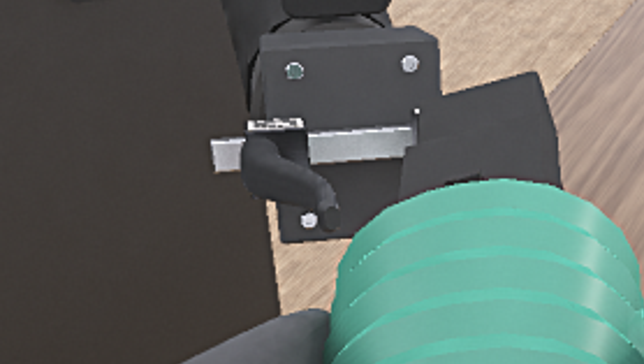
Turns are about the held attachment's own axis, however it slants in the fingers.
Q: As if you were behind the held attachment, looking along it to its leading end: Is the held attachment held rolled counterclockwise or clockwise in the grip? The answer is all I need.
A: Counterclockwise
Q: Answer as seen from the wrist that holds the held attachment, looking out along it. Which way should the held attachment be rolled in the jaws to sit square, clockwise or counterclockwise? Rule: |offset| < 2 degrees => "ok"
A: Clockwise
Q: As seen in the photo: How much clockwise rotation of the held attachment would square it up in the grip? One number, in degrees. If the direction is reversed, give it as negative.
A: 17
